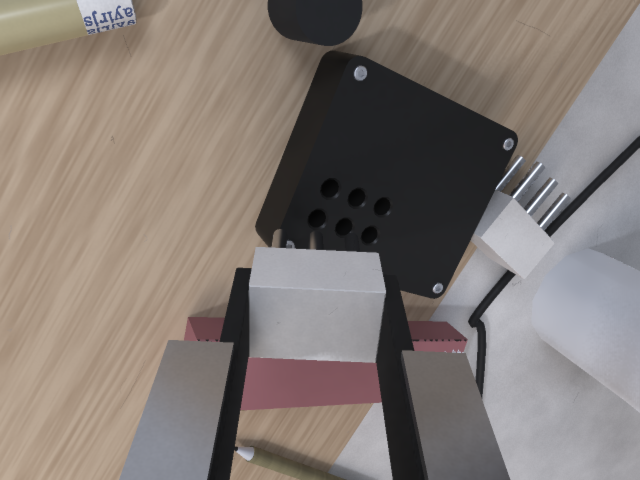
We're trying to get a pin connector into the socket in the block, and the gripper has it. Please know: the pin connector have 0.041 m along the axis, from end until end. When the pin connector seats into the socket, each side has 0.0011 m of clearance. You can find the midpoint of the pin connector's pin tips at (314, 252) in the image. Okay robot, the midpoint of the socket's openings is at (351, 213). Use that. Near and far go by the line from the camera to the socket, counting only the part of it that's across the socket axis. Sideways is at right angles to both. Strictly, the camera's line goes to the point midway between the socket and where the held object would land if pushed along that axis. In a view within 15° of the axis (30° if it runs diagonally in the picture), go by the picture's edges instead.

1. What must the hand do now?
Tilt the pin connector's rear end 20° toward the top of the picture and 12° to the far side, pivoting on its leading end. Roll it 22° clockwise, as seen from its rear end. Move the pin connector 19 mm toward the top of the picture and 10 mm to the far side. Then slide it straight in.
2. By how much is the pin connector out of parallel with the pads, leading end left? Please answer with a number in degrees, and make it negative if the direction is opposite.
0
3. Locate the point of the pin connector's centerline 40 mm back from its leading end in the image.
(314, 324)
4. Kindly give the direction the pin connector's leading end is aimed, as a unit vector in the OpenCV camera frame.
[0.00, -0.49, 0.87]
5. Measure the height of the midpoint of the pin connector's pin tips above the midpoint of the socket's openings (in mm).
14 mm
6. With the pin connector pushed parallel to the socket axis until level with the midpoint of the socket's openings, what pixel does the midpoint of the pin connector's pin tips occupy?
(300, 237)
